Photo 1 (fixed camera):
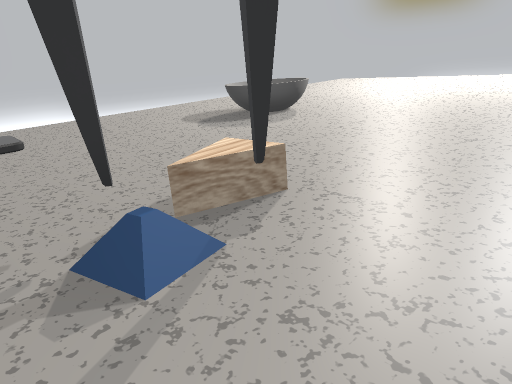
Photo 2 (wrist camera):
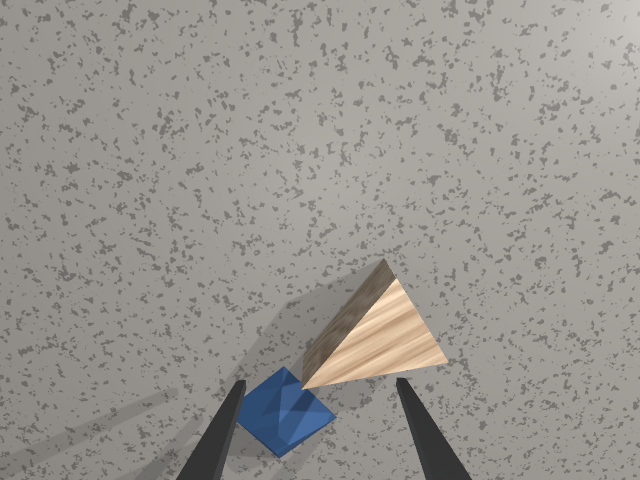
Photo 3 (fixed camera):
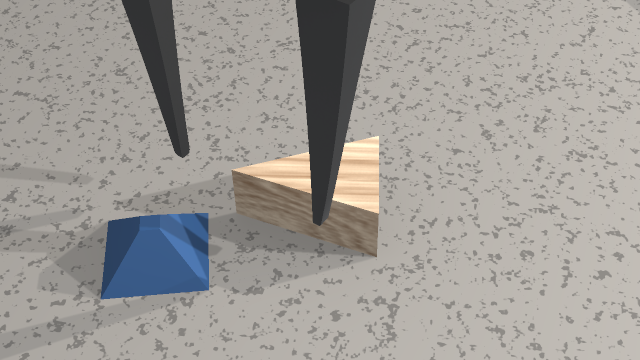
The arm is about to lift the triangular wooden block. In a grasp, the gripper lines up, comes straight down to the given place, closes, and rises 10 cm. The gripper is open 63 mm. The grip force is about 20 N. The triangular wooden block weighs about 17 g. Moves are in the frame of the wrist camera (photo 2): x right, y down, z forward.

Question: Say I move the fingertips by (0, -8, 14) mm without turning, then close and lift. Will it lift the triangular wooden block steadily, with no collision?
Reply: No.

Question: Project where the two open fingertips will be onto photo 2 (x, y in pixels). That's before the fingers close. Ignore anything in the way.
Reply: (252, 354) and (388, 352)
